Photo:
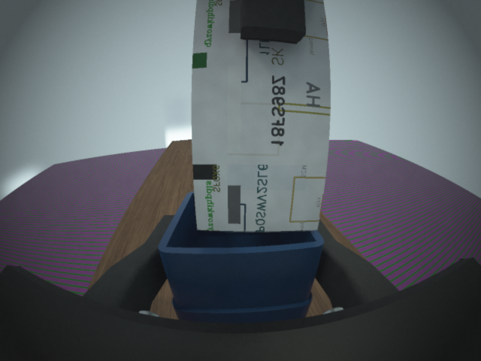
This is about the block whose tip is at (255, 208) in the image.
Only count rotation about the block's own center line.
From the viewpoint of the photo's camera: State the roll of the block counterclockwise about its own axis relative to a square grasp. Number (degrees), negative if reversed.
-3
